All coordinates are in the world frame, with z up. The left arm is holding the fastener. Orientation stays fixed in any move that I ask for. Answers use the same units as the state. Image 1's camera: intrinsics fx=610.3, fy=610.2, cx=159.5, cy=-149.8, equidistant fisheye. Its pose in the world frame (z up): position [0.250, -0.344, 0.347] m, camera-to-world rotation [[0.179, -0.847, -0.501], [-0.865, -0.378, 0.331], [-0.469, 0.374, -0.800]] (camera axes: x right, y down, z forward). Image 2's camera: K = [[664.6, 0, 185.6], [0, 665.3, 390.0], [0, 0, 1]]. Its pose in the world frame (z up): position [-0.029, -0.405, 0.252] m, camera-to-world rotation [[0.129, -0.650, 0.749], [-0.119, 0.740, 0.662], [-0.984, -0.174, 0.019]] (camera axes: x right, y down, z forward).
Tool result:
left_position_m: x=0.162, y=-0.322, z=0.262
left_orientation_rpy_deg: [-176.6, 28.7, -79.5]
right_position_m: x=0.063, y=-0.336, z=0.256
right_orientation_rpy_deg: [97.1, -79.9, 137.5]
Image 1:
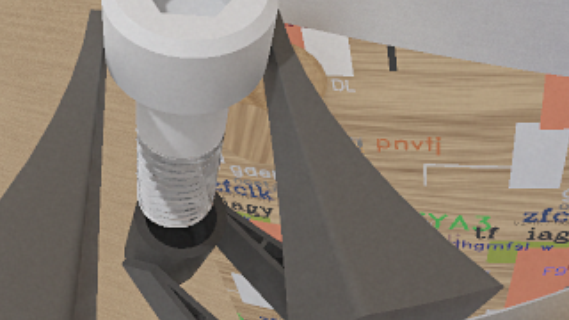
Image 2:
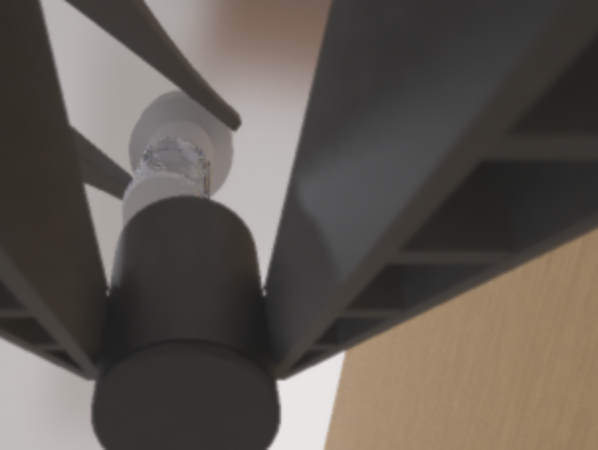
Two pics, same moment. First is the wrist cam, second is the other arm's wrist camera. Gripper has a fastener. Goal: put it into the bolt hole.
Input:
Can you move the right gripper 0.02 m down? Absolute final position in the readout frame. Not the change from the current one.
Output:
x=0.063, y=-0.336, z=0.236
